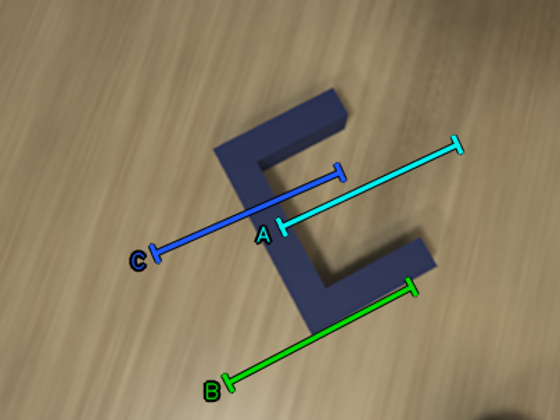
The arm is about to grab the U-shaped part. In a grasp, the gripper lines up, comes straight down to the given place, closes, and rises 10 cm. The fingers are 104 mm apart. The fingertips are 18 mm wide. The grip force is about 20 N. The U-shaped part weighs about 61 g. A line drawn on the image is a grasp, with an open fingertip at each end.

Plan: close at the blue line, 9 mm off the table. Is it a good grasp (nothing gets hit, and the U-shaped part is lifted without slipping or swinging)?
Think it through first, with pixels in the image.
Open fingertips: (155, 253) and (340, 172)
Way in: clear.
The fingers overlap it by 11 mm from their tips.
Width at the pads: 18 mm
Once gripped, the pads press on it head-on.
Weight: about 61 g
Center of mass: (306, 218), 24 mm horizontally from the middle of where it's gripped
The pads can hold that.
Answer: Yes.
